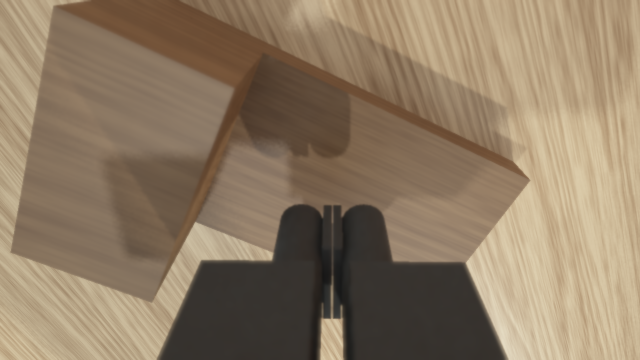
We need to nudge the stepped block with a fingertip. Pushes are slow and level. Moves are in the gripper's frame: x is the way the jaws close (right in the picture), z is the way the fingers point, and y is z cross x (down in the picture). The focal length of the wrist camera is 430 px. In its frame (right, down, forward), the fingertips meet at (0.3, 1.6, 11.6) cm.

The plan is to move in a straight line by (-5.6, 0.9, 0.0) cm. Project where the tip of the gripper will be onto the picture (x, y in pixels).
(133, 264)

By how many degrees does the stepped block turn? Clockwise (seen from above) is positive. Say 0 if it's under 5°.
20

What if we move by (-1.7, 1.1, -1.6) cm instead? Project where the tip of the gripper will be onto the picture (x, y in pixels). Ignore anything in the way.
(265, 311)
